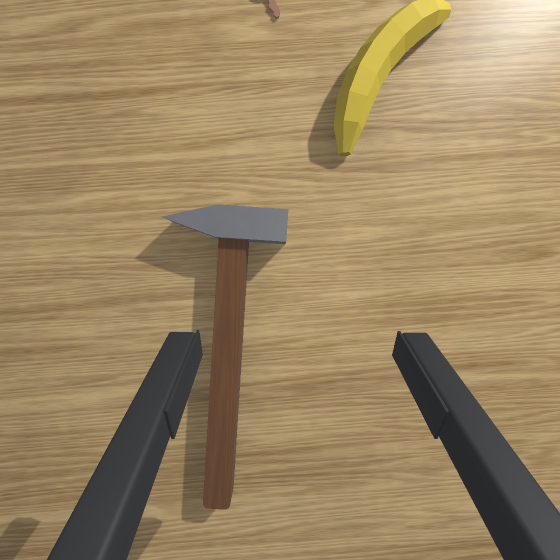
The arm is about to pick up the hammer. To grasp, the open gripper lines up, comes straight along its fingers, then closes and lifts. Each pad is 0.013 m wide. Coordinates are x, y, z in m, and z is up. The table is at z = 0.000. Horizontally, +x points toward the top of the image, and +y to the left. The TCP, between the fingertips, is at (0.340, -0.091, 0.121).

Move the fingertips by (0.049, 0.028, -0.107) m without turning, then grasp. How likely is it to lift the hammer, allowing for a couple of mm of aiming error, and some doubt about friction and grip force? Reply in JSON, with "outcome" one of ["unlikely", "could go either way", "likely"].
{"outcome": "likely"}

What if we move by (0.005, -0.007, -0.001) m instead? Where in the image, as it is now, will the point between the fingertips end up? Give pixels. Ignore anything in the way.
(314, 328)

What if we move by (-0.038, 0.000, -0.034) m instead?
(293, 397)

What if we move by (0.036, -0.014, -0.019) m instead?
(325, 257)

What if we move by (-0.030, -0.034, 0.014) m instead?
(391, 431)
